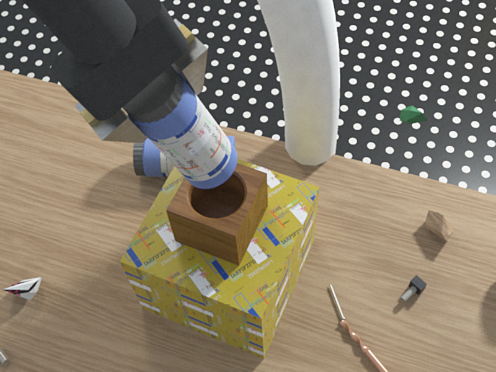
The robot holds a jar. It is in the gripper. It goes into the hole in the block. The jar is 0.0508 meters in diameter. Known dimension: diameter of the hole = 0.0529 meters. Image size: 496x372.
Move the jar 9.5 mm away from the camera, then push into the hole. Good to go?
Not yet. That move goes the wrong way. Swing the jar's top 18 degrees right, pivoting on its bottom. Shift the jar 9.5 mm towards the camera. Then slide it straight in.
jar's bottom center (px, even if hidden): [211, 164]
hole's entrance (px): [216, 192]
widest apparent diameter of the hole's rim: 57 px
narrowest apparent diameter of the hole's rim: 48 px
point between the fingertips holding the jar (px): [167, 111]
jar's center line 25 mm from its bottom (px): [200, 150]
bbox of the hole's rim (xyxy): [188, 168, 244, 217]
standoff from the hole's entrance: 34.0 mm
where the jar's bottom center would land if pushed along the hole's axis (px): [214, 183]
